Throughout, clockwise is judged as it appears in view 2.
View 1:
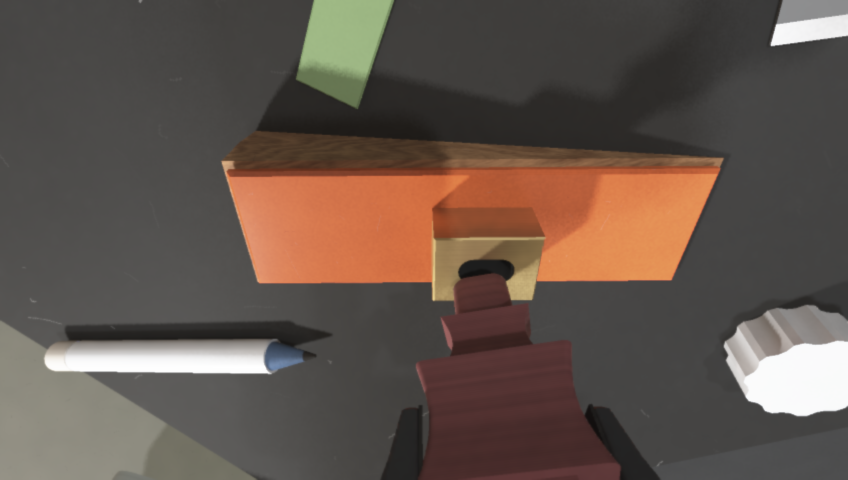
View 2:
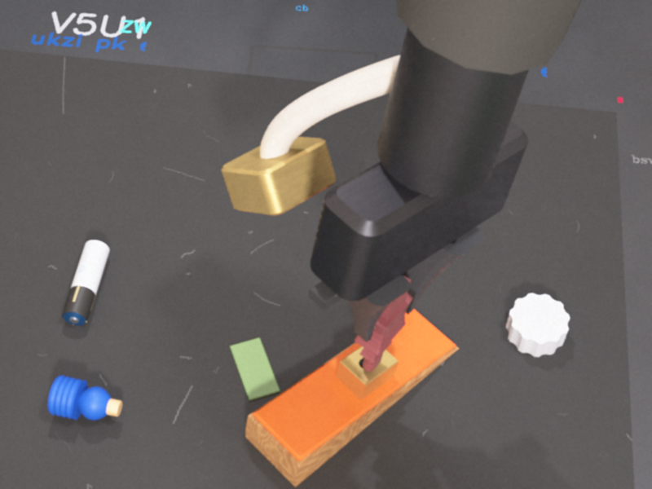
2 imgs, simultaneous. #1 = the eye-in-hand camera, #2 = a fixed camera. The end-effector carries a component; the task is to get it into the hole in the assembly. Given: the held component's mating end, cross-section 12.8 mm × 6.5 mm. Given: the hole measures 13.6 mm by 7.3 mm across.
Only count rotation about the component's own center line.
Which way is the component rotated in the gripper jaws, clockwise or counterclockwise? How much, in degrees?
12 deg counterclockwise
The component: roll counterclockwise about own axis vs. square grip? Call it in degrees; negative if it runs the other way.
12
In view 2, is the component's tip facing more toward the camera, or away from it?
away
